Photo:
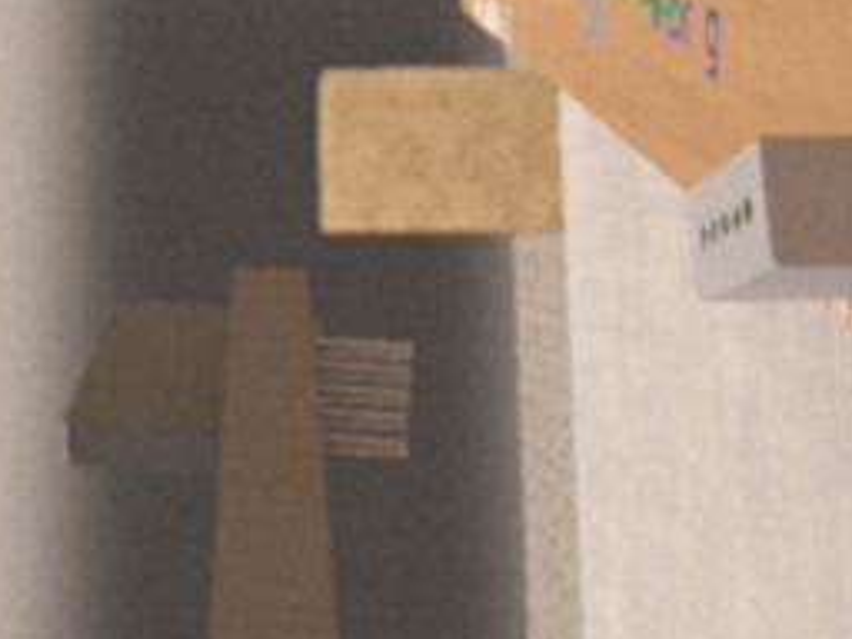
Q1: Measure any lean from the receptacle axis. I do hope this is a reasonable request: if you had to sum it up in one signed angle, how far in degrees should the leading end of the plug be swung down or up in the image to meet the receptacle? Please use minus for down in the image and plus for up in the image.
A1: +3°
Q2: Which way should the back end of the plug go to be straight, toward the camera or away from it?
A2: Toward the camera, by 7°.
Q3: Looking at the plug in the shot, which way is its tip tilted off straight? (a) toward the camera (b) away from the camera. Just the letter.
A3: a
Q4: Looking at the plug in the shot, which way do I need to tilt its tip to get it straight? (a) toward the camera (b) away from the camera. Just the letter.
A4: b
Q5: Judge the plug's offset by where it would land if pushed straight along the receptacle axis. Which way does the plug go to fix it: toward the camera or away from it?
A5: Toward the camera, 4 mm.
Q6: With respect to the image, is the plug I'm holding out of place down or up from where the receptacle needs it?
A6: down
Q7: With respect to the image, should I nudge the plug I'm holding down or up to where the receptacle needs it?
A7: up
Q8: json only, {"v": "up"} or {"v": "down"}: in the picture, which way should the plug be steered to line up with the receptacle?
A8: {"v": "up"}
